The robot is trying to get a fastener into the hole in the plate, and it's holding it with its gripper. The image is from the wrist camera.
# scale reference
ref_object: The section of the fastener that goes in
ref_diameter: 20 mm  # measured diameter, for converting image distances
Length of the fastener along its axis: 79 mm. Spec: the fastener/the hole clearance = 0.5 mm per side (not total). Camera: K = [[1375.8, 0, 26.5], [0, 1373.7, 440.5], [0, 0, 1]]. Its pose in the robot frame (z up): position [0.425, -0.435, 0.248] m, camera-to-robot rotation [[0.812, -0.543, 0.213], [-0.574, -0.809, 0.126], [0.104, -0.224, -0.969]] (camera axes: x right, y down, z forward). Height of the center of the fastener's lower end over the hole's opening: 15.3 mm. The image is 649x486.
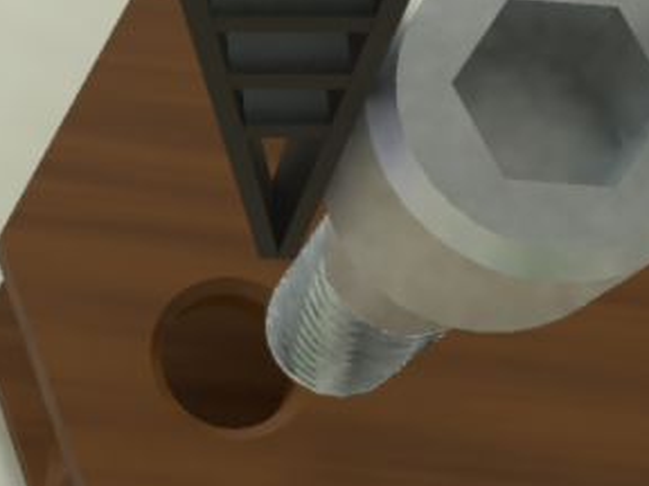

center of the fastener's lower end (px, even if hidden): (334, 328)
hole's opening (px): (233, 357)
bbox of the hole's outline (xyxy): [163, 289, 302, 426]
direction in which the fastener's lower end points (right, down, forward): [-0.01, 0.16, 0.99]
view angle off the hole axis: 21.9°
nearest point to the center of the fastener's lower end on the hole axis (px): (261, 325)
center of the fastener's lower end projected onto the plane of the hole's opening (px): (301, 359)
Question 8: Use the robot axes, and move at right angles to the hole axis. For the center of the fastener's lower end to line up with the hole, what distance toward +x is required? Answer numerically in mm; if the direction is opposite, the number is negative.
-8.3
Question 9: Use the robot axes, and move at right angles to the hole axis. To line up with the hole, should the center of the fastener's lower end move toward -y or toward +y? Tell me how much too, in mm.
+y, 6.0 mm
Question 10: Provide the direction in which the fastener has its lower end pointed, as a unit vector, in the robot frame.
[0.11, 0.00, -0.99]
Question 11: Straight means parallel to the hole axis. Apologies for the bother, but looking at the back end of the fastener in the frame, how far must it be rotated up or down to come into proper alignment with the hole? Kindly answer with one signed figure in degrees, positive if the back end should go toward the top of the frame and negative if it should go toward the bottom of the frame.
+3.6°
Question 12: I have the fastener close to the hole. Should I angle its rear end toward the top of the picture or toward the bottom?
Top
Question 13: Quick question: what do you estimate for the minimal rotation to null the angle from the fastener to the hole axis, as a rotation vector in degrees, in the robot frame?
[0, 6, 0]
